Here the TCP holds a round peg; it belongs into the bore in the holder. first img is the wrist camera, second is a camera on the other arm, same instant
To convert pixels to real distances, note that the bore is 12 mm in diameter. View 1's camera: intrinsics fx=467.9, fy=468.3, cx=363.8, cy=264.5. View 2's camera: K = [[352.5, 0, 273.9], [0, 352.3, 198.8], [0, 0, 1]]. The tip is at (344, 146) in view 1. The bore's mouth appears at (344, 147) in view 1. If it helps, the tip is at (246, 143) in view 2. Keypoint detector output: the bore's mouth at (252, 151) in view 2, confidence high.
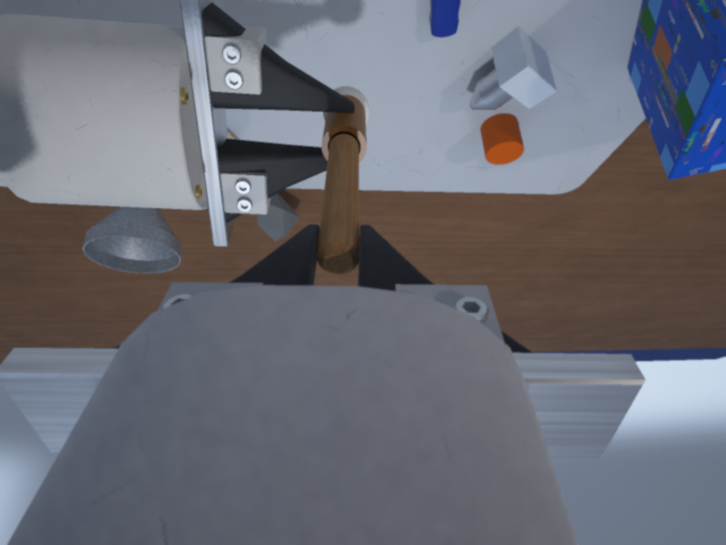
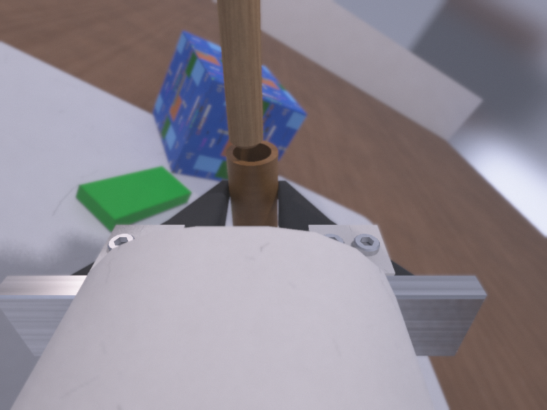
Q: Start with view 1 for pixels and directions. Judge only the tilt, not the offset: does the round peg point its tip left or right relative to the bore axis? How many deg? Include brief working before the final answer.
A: Tip at (344, 146)
50 mm back along its center line: (340, 222)
If it were straight, that would be at (340, 222)
The difference has a component of 0.0 px right
At about 3.76 px/mm, that's 0.0 / 3.76 = 0.0 mm
Its back end leans asin(0.0 / 50) = 0° that way
Answer: 0 deg

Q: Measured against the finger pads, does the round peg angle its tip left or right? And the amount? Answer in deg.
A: 1 deg left

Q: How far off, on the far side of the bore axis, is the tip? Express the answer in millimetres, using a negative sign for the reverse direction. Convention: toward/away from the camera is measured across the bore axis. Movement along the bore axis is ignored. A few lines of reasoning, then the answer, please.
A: View 1: tip at (344, 146), bore at (344, 147)
View 2: tip at (246, 143), bore at (252, 151)
Let g be the gap along the axis, d the offset away from view 1's camera, and s the offset to the right in view 1
s ≈ 0.0 mm
In view 1 it looks -0.3 mm out along the axis: 0.39 g + 0.92 d = -0.3
In view 2 it looks 2.6 mm out along the axis: 0.87 g - 0.03 d + 0.5 s = 2.6
Solving: g = 2.9 mm, d = -1.6 mm
Answer: -1.6

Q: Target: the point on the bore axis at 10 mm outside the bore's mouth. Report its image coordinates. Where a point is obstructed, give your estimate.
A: (343, 159)

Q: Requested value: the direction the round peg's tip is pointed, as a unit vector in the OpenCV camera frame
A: [-0.01, -0.61, 0.80]

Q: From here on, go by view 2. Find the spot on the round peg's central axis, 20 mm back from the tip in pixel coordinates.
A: (242, 77)

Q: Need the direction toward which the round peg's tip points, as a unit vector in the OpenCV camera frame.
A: [0.00, 0.79, 0.61]

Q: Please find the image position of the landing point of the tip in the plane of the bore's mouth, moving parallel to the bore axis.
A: (246, 151)

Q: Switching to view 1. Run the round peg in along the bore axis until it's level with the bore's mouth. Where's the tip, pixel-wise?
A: (344, 143)
